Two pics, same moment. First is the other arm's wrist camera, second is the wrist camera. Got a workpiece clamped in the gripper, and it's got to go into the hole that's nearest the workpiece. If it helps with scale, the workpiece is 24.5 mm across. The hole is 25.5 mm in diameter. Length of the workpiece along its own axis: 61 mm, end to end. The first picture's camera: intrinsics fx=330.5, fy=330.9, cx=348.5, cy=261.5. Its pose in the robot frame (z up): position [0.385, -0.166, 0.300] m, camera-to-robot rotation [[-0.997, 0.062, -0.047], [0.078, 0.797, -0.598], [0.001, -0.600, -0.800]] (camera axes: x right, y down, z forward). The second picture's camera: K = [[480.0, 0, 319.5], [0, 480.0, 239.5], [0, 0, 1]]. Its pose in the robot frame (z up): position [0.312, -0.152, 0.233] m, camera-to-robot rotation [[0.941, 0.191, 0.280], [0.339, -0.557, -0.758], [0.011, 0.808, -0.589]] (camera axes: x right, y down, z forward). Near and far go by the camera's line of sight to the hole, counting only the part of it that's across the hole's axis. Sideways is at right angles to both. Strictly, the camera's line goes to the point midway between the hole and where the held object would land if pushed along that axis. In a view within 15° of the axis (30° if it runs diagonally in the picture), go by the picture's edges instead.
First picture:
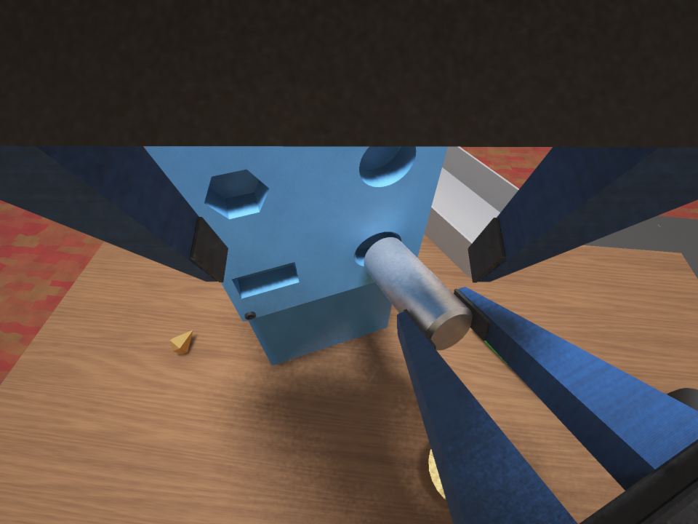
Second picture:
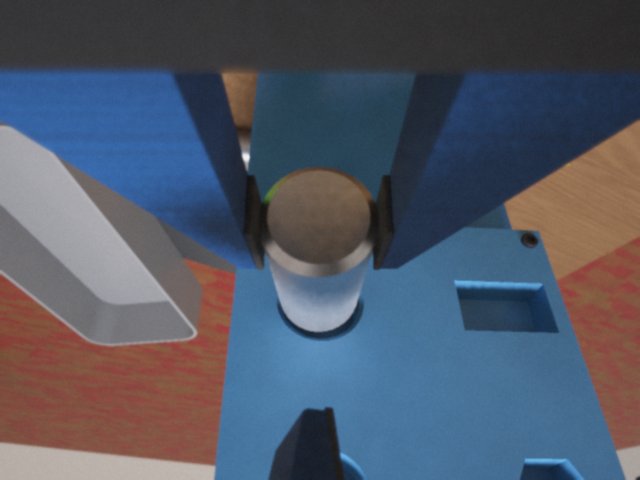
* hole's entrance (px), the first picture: x=378, y=249
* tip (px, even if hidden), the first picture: x=382, y=254
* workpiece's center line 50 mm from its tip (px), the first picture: x=436, y=315
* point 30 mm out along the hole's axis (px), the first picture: x=400, y=293
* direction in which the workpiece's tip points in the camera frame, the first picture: [-0.40, -0.55, 0.73]
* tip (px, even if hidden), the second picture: x=318, y=294
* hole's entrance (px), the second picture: x=320, y=300
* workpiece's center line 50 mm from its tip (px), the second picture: x=318, y=235
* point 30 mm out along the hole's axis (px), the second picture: x=329, y=246
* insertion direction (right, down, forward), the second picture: [-0.09, 0.59, 0.80]
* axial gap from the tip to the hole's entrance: 4 mm
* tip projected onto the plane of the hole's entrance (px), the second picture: x=317, y=300
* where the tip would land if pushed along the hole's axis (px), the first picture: x=379, y=249
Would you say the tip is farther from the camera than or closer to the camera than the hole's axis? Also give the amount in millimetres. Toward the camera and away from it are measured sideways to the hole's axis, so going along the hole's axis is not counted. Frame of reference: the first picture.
0 mm
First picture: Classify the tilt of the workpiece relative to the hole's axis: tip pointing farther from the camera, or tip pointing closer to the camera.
farther
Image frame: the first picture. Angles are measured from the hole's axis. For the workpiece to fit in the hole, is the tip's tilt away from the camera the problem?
Yes
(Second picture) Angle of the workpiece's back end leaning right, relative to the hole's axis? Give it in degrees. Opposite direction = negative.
-2
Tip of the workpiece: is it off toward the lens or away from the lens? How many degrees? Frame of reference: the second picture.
Away from the lens, 15°
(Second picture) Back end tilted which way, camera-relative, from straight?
Toward the camera.
